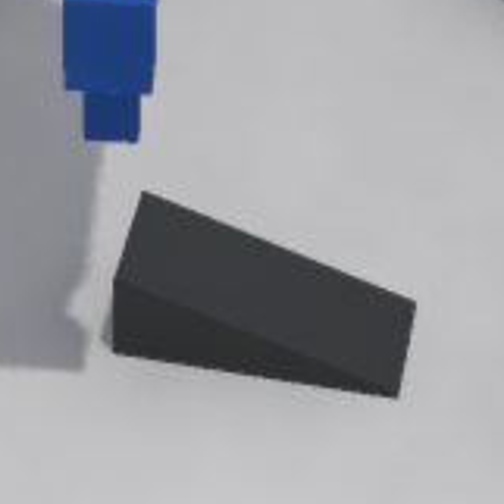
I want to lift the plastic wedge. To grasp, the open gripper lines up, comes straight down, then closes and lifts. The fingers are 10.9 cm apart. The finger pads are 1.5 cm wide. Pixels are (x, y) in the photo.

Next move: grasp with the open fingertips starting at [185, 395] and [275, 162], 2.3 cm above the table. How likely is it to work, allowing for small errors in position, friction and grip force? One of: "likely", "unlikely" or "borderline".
borderline
